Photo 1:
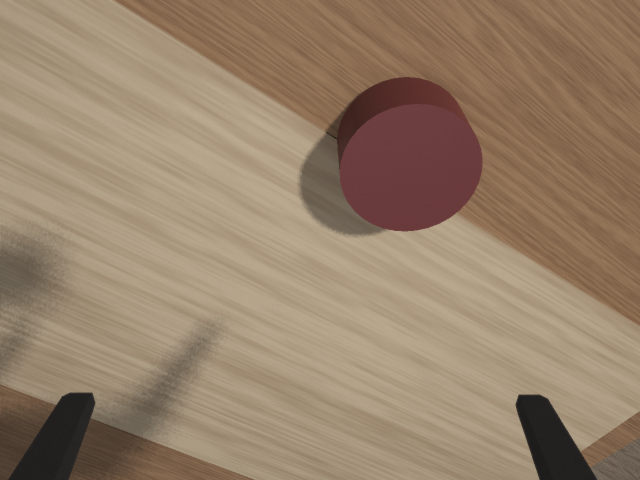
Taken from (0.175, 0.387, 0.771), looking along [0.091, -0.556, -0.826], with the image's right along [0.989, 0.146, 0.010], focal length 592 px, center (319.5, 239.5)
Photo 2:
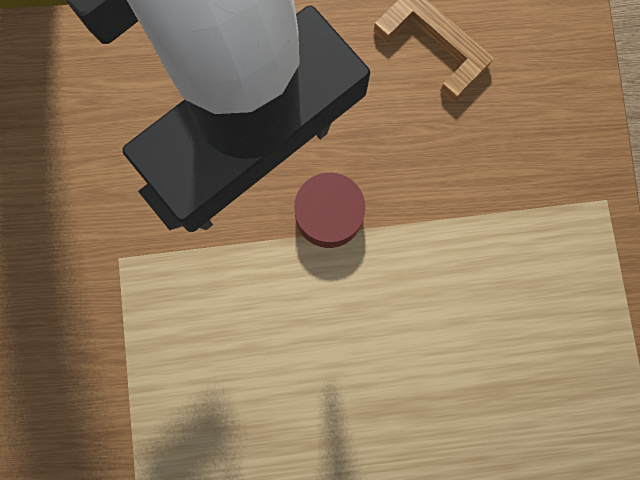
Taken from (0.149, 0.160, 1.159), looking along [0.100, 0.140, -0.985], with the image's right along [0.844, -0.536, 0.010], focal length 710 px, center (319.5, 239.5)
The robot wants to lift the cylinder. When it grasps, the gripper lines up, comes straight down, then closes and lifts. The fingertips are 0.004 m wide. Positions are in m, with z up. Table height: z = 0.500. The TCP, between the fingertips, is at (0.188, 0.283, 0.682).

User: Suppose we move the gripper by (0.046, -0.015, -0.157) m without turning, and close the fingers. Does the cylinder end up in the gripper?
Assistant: Yes.
